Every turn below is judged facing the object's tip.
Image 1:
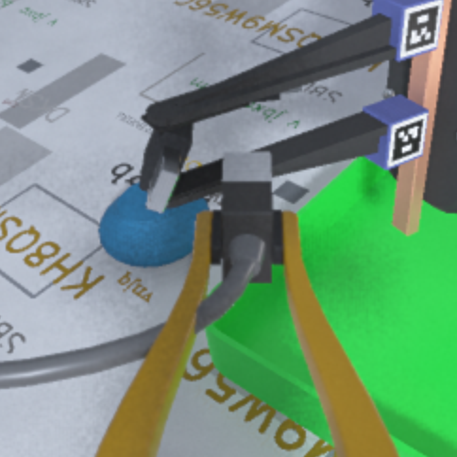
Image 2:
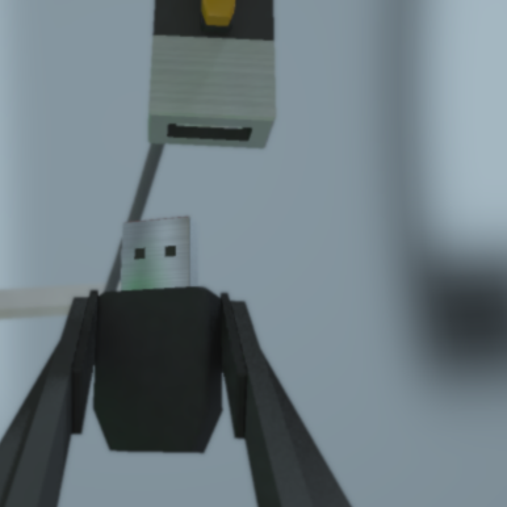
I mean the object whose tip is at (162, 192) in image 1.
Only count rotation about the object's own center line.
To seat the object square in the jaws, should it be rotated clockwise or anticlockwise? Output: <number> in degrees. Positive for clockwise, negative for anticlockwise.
-21
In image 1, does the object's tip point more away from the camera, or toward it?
Toward
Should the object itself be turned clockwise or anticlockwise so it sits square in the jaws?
Anticlockwise
